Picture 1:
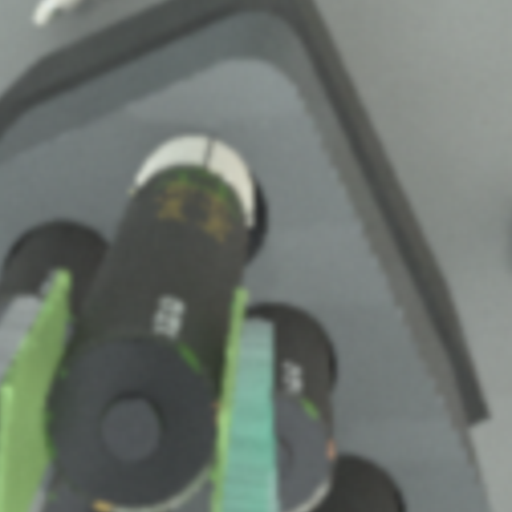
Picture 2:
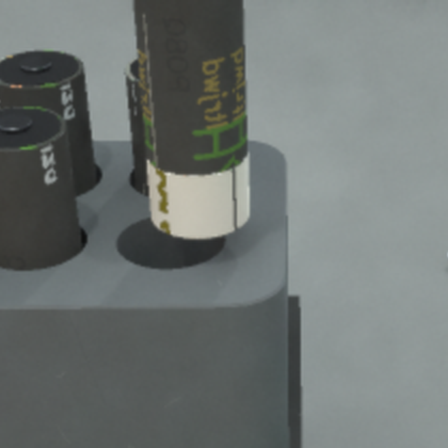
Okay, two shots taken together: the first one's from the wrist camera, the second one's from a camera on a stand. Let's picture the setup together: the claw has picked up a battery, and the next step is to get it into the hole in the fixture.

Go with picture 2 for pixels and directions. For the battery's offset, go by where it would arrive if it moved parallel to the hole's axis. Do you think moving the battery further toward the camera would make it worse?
Yes
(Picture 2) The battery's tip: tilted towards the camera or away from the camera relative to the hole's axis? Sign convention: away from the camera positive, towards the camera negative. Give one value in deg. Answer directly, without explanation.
0
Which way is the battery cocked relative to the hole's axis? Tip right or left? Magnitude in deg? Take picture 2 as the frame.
0°
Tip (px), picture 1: x=194, y=193
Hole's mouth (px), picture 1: x=206, y=217
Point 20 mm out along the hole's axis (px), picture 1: x=195, y=264
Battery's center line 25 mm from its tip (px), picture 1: x=178, y=253
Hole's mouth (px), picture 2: x=171, y=241
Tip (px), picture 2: x=200, y=215
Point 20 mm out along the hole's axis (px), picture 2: x=164, y=155
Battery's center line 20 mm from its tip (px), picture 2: x=195, y=126
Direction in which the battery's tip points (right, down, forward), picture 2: [0.01, 0.75, 0.66]
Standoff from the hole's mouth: 7 mm
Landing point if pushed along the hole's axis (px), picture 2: x=202, y=244
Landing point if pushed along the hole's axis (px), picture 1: x=198, y=179
